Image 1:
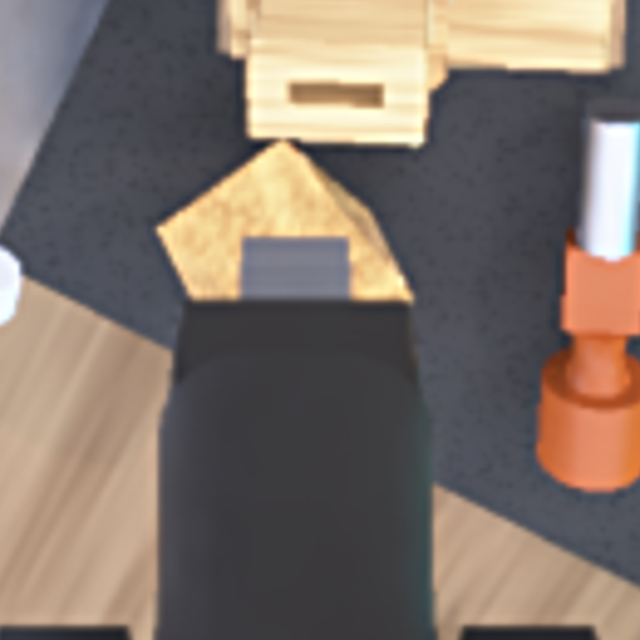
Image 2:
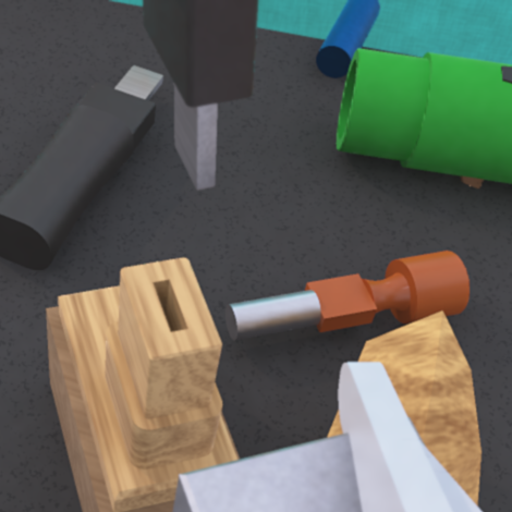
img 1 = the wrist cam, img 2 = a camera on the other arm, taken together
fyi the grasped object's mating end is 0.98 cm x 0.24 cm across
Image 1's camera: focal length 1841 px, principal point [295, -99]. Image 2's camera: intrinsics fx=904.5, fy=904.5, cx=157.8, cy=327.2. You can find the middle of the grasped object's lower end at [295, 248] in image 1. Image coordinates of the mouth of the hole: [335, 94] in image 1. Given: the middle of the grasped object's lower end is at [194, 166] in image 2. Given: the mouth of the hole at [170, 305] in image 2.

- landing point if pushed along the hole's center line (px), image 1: [322, 98]
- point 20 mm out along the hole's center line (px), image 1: [319, 189]
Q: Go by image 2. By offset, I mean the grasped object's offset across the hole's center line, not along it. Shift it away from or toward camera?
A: Away
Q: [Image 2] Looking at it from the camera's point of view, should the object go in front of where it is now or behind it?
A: behind
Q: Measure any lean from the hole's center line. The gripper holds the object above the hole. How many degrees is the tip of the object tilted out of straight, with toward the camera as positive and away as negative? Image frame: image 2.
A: +4°
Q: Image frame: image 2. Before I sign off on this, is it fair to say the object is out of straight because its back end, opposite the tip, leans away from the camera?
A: Yes
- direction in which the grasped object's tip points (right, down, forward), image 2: [0.02, 0.67, 0.74]
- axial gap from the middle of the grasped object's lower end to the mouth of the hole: 29.7 mm
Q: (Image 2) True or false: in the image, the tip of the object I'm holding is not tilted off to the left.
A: True
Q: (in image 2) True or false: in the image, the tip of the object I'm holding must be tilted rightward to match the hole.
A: False
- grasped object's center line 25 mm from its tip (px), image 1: [295, 402]
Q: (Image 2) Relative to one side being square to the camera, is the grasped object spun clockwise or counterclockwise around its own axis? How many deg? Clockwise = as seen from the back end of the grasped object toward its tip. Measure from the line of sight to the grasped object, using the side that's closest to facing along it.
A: 18° counterclockwise
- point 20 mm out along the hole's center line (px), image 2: [180, 213]
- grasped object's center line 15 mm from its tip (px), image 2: [195, 63]
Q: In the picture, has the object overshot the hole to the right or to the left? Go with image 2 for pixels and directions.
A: It has overshot to the right.
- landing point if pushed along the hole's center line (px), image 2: [176, 311]
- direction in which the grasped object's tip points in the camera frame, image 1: [0.00, -0.30, 0.95]
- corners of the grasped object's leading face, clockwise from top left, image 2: [175, 147], [191, 144], [213, 186], [196, 190]
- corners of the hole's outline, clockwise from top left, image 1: [287, 80], [384, 84], [383, 108], [287, 104]
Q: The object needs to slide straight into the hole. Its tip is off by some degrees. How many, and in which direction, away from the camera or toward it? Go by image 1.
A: 4 degrees, away from the camera.
